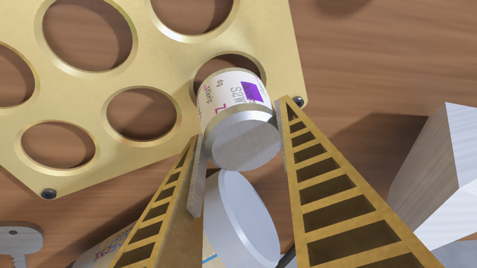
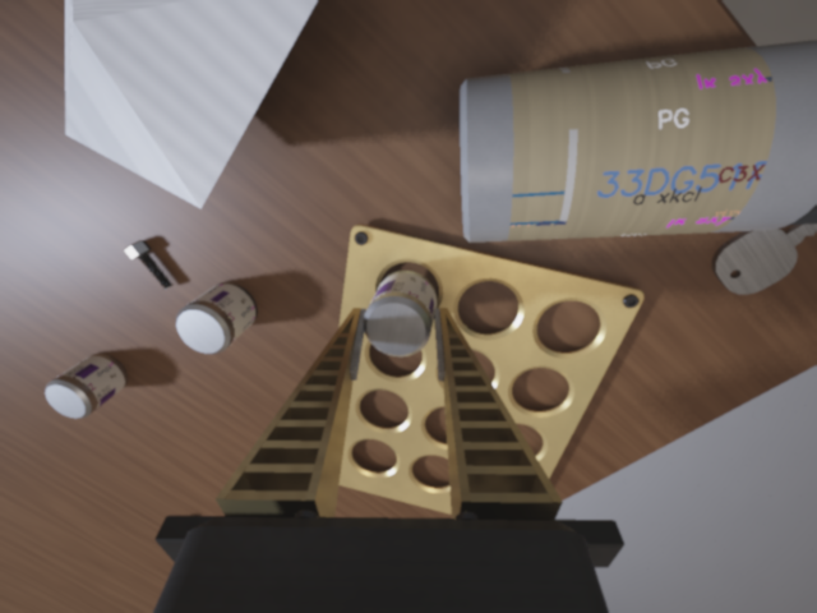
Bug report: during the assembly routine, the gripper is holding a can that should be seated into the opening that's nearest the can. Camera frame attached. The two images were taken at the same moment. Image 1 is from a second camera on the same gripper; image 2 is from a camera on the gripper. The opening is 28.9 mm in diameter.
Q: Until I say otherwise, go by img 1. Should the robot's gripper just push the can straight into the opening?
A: Yes. It's lined up and straight, so slide it straight in.
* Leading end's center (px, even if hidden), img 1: (230, 95)
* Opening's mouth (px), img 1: (228, 86)
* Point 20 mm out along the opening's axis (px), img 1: (237, 115)
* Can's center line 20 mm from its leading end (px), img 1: (240, 126)
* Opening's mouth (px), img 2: (408, 291)
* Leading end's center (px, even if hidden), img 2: (407, 297)
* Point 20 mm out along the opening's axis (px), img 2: (402, 310)
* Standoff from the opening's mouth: 6 mm
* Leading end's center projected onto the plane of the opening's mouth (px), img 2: (409, 291)
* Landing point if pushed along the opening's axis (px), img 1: (227, 86)
